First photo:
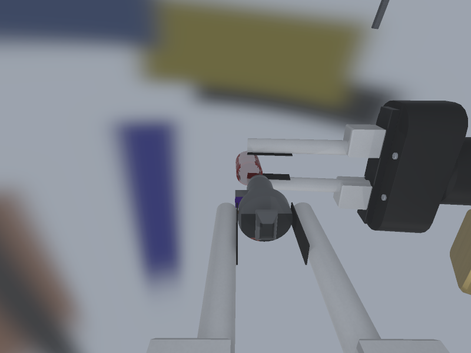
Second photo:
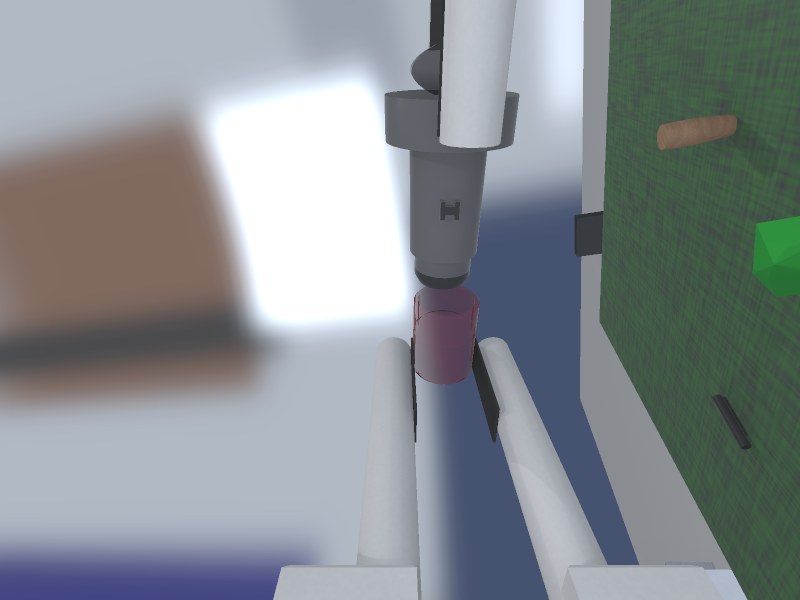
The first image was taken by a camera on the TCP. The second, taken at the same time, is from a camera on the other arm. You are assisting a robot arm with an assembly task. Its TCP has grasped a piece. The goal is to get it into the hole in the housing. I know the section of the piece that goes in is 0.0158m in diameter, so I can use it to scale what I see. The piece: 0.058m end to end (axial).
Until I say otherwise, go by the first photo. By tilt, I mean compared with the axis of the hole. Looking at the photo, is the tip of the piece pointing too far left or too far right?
It's pointing too far right.
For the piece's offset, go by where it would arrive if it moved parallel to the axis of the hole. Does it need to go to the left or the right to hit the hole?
left
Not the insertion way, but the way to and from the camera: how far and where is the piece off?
4.0 mm too far from the camera
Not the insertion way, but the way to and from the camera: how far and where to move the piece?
4.0 mm closer to the camera
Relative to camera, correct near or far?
Near
